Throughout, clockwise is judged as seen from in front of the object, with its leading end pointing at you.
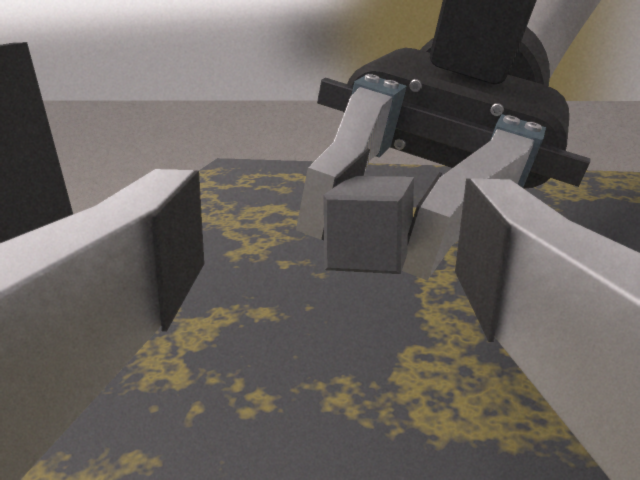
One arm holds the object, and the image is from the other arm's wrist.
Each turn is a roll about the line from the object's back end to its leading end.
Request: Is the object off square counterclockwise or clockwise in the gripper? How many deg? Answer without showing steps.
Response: Counterclockwise, 17°
